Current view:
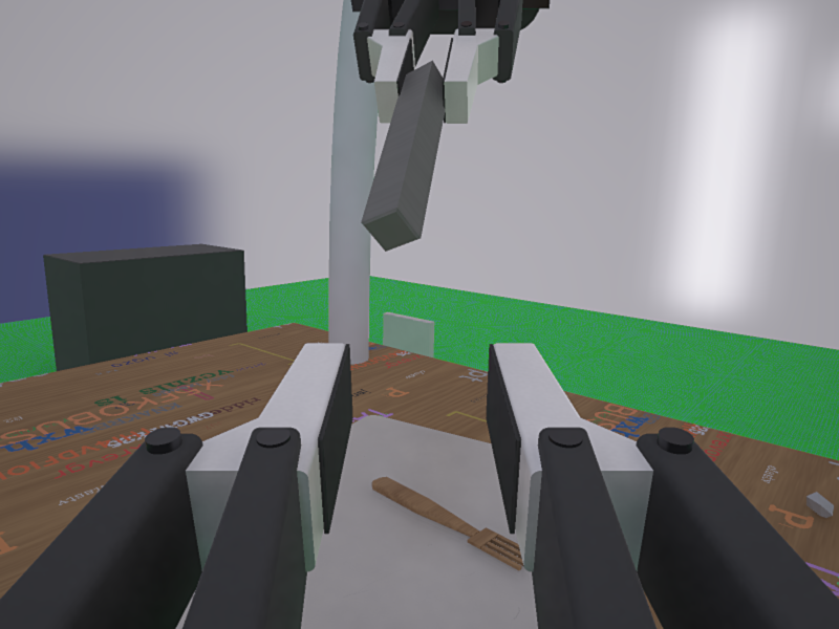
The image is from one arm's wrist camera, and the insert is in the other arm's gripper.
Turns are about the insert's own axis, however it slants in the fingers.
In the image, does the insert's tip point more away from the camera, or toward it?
Toward
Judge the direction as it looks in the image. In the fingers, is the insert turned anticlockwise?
Yes
